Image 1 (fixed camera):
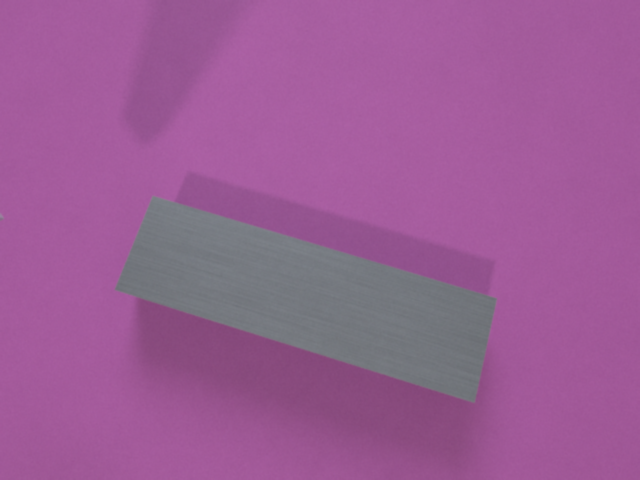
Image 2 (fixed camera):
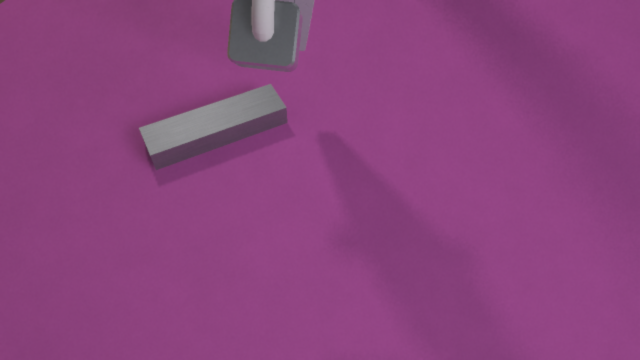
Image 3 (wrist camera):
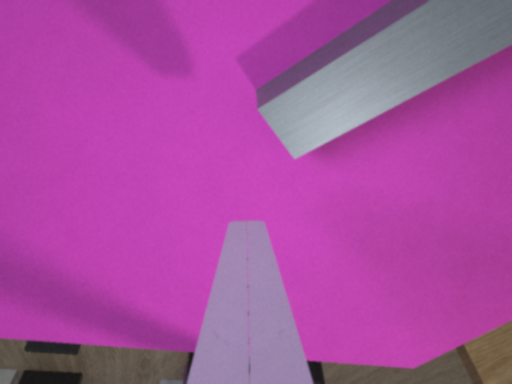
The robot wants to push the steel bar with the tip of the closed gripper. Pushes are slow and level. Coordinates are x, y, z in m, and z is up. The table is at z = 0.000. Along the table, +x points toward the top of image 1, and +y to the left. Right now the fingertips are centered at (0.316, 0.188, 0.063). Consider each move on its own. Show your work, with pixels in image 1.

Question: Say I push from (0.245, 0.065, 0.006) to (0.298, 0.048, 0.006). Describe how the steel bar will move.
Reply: Center of mass: (306, 297)
Path: (393, 443) to (429, 297)
Looking along the push, its line passes 0.046 m right of the center of mass.
Pushing on the right turns it counterclockwise.
Answer: It slides, and turns counterclockwise by about 30° (seen from above).

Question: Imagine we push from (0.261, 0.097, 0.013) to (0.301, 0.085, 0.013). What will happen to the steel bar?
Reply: Center of mass: (306, 297)
Path: (304, 397) to (337, 286)
Looking along the push, its line passes 0.010 m right of the center of mass.
Pushing on the right turns it counterclockwise.
Answer: It slides, and turns counterclockwise by about 25° (seen from above).

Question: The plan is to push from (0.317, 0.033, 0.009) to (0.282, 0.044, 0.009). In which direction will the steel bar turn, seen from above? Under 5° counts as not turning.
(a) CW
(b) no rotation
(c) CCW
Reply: Center of mass: (306, 297)
Path: (466, 249) to (445, 337)
Looking along the push, its line passes 0.055 m left of the center of mass.
Pushing on the left turns it clockwise.
Answer: a

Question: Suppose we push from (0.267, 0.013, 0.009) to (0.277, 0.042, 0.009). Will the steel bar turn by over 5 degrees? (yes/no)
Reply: Center of mass: (306, 297)
Path: (529, 378) to (452, 351)
Looking along the push, its line passes 0.001 m left of the center of mass.
That leaves almost no lever to turn it.
Answer: no
